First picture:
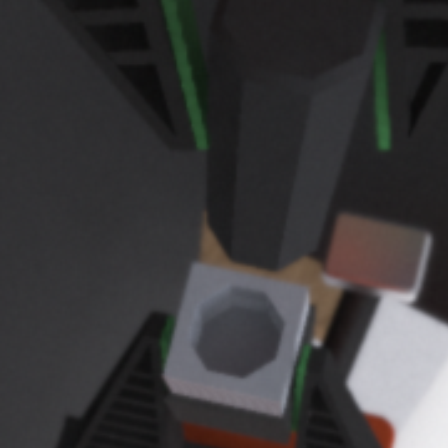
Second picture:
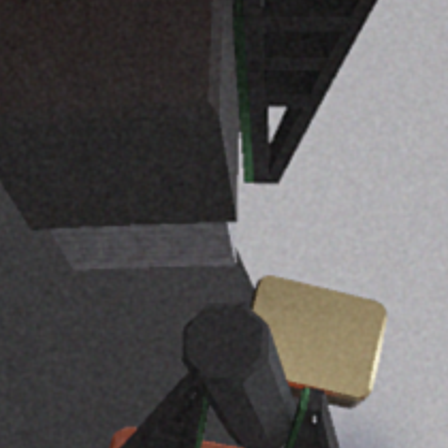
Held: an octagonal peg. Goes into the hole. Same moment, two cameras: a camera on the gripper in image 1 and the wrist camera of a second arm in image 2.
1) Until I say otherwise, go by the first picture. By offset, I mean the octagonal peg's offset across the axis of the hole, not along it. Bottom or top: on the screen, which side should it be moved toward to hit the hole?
bottom
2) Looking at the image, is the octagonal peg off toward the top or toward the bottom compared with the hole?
It's off toward the top of the image.
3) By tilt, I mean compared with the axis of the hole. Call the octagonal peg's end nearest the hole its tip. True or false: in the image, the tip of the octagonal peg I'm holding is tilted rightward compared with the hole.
False
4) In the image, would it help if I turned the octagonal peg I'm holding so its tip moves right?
Yes
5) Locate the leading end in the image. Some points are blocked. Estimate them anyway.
(266, 218)
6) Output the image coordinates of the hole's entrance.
(236, 330)
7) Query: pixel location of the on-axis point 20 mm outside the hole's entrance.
(230, 303)
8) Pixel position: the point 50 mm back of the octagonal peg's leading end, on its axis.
(289, 70)
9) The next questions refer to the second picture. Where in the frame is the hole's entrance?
(157, 193)
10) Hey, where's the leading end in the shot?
(224, 341)
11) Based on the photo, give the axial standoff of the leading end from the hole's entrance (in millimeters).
50.9 mm
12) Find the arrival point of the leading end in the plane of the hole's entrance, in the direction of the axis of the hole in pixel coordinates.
(194, 231)
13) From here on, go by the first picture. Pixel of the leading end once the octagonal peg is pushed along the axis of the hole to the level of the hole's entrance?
(272, 306)
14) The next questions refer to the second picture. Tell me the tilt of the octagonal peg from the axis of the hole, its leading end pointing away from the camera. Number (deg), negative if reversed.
2
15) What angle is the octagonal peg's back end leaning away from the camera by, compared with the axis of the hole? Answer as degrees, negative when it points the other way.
-2
